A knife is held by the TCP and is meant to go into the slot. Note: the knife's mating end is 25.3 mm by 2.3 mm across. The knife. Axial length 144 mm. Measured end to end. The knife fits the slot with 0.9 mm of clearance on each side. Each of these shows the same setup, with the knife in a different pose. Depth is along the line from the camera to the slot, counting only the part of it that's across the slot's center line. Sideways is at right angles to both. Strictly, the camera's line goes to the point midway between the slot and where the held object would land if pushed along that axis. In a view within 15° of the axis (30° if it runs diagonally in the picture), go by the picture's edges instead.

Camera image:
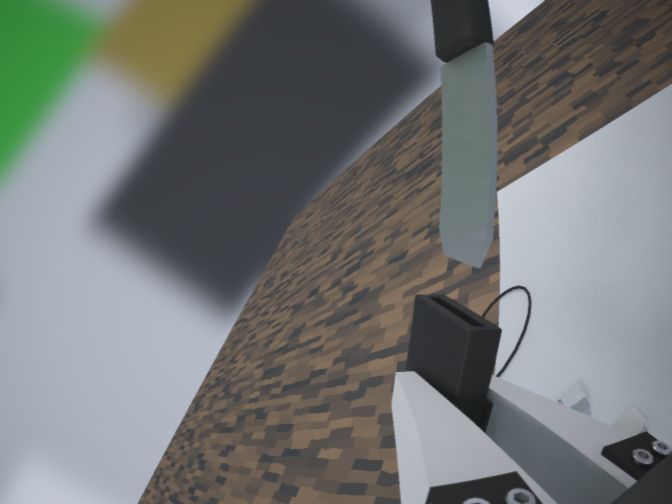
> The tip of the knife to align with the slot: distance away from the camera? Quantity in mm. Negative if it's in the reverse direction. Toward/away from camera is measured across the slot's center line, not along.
0.0
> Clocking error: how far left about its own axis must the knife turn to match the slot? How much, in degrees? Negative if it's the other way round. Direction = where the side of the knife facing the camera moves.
0
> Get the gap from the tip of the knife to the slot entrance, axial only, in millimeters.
14.5 mm

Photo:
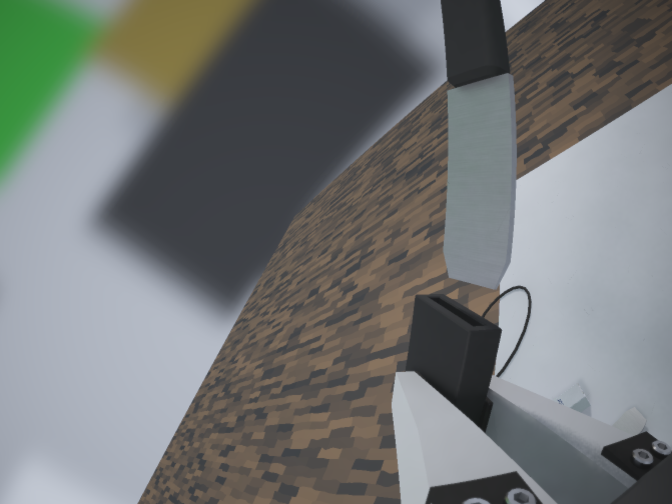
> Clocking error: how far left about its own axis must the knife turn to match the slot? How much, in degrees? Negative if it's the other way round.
14
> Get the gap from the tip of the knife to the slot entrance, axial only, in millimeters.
8.3 mm

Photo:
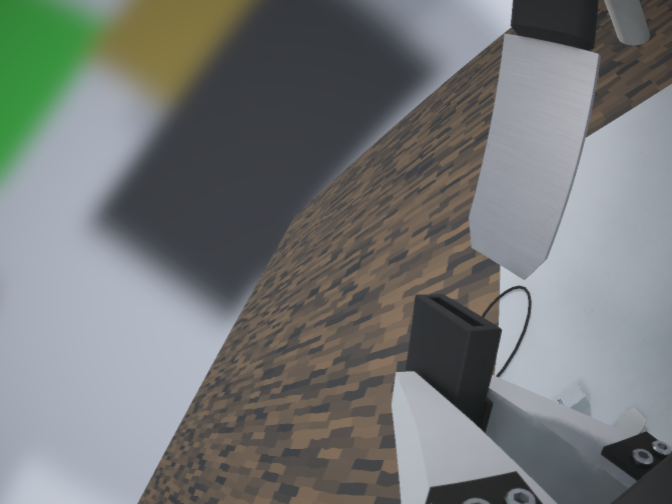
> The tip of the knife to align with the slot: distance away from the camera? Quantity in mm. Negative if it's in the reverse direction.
2.7
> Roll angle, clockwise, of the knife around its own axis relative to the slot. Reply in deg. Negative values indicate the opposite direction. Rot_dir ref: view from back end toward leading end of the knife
-25
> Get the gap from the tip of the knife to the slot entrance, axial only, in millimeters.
16.0 mm

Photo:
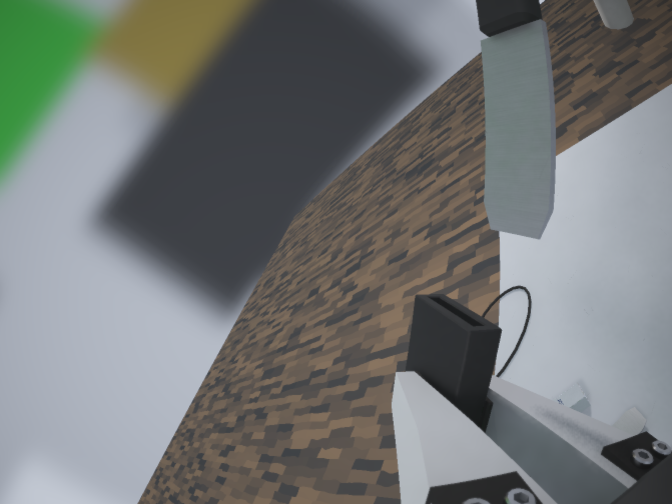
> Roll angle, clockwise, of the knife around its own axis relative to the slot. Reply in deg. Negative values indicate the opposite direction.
-8
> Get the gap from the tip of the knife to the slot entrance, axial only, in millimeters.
24.1 mm

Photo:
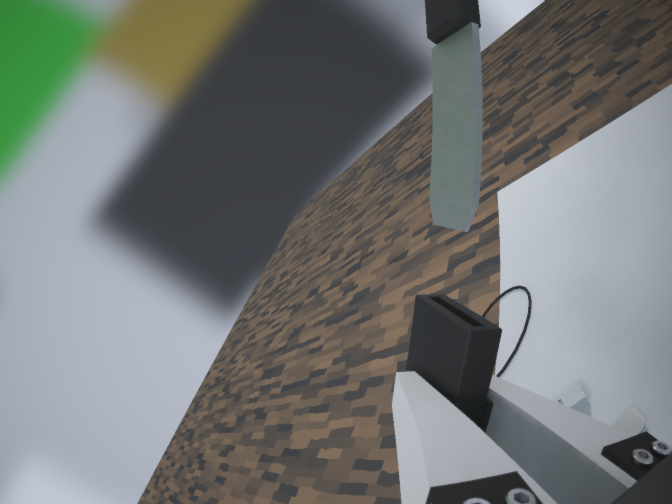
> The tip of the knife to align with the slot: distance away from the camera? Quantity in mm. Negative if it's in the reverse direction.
-4.7
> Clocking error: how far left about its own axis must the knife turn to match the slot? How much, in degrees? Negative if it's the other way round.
0
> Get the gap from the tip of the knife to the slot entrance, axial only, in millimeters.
23.3 mm

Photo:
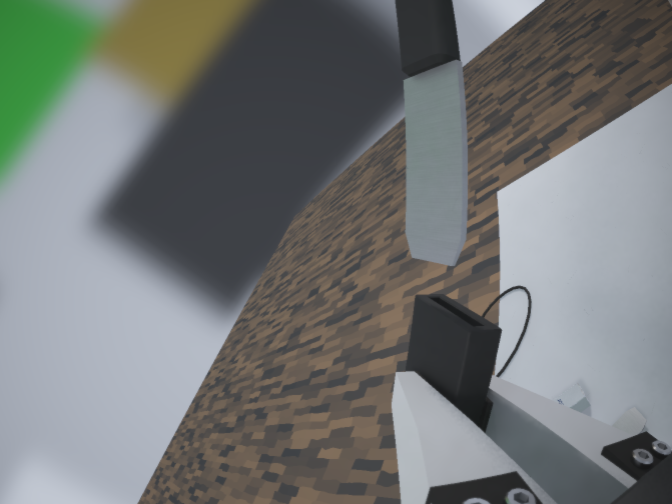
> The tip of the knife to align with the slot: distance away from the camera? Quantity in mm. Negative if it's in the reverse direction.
-6.3
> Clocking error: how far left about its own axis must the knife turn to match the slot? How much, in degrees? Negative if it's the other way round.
14
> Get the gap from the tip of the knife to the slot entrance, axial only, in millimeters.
12.4 mm

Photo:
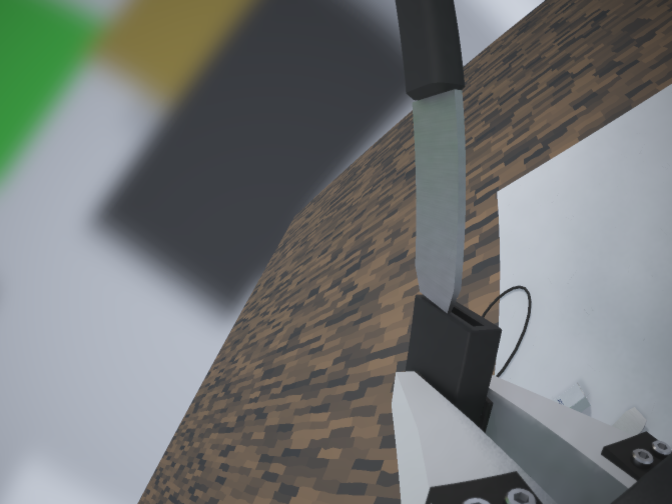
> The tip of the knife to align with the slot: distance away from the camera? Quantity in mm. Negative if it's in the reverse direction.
-2.7
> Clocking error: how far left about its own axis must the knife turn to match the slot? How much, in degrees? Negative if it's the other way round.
0
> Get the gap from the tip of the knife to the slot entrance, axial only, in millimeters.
0.8 mm

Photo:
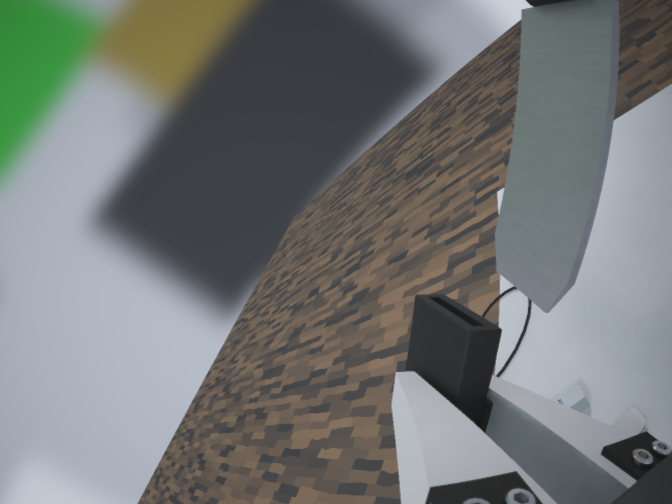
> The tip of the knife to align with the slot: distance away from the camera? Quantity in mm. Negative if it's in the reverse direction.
26.6
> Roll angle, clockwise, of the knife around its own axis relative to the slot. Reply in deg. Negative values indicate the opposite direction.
0
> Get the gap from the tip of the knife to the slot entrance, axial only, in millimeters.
14.4 mm
